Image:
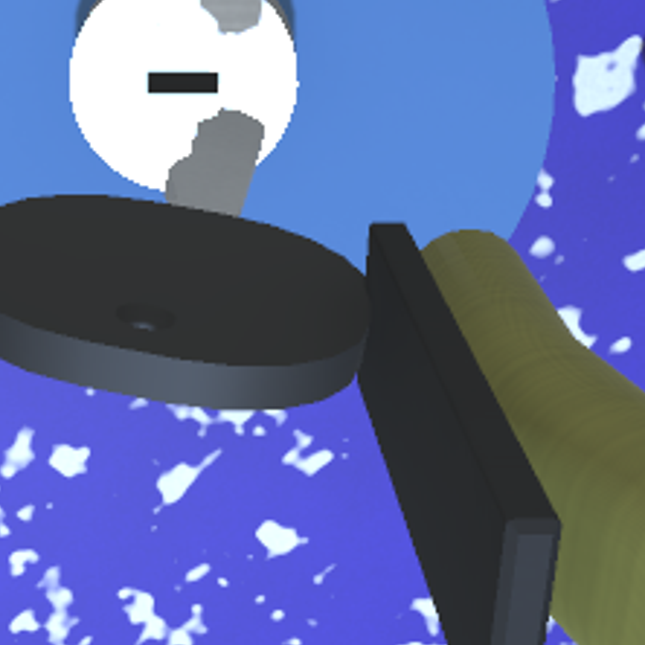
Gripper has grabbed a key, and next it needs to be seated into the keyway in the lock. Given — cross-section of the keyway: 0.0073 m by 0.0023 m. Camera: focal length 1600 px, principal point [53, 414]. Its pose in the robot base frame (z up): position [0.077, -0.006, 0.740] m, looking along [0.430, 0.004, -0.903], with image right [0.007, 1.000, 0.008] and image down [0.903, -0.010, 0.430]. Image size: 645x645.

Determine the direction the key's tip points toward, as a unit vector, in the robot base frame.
[0.00, 0.21, -0.98]
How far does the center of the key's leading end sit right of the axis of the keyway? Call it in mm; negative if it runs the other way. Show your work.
Tip at [230, 119], keyway at [182, 82]
Gap along the axis ≈ 14.3 mm
Pushed straight in, it lands at [231, 82]
Its miss has a component of 48.6 px right
Scale that way ≈ 9.93 px/mm
Offset = 48.6 / 9.93 = 4.9 mm
=> 4.9
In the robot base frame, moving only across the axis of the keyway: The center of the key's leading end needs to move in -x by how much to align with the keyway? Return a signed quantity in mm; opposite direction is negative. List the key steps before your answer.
Move right ≈ -4.9 mm, along [0.01, 0.99, 0.12]
Move down in the image ≈ 0.2 mm, along [1.00, -0.01, 0.00]
x: -4.9 × 0.01 + 0.2 × 1.0 = 0.2 mm
=> -0.2
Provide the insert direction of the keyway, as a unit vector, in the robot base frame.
[0.00, 0.12, -0.99]
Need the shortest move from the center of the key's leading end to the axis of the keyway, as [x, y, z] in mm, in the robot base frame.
[0.1, -4.9, -0.6]
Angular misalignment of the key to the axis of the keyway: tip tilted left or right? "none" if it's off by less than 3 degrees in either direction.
Right
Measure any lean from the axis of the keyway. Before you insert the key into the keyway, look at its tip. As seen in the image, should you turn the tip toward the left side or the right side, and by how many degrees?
The left side, 5 degrees
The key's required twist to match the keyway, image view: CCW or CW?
CCW
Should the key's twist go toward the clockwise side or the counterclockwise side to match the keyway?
counterclockwise
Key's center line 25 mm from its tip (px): [197, 201]
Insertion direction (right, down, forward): [0.11, -0.43, 0.90]
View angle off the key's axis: 16 degrees
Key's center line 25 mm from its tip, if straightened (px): [227, 203]
